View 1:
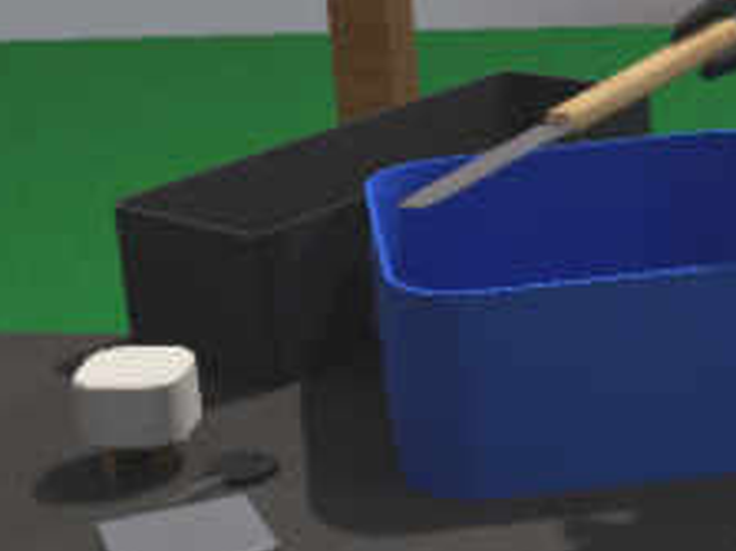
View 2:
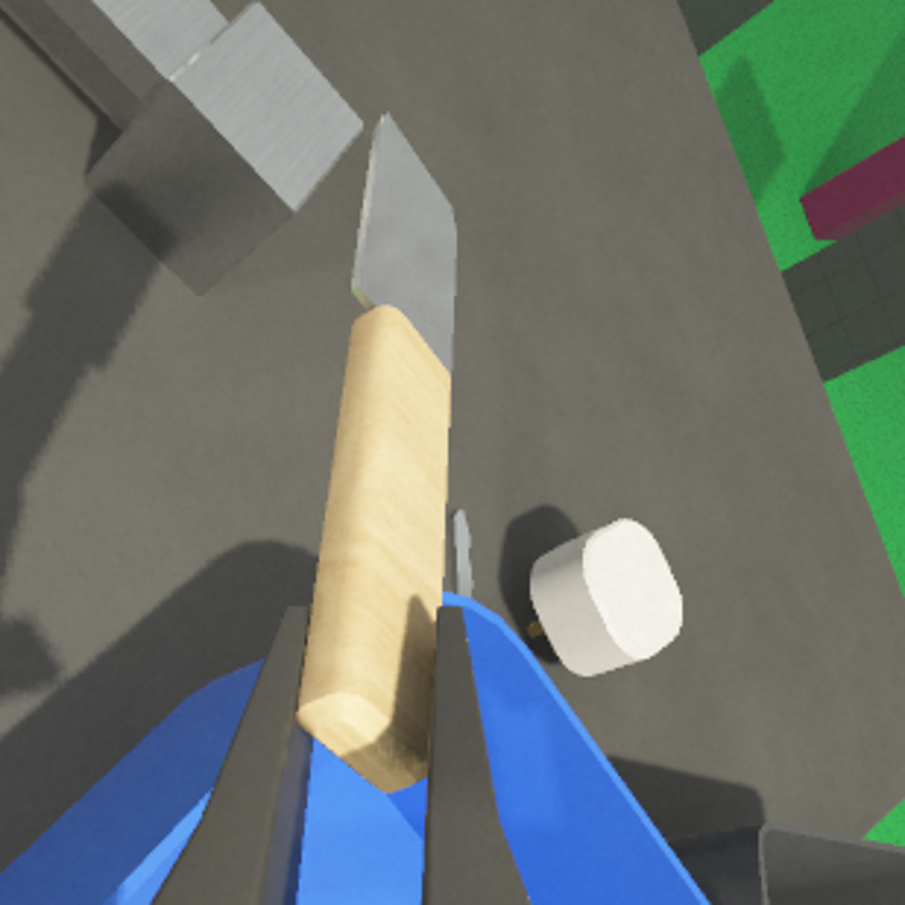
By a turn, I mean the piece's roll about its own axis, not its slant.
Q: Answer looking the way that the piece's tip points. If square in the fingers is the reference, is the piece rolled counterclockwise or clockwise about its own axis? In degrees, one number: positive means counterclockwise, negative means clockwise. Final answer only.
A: 31
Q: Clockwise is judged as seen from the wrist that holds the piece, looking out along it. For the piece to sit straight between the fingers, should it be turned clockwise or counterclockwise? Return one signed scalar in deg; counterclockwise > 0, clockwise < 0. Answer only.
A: -31
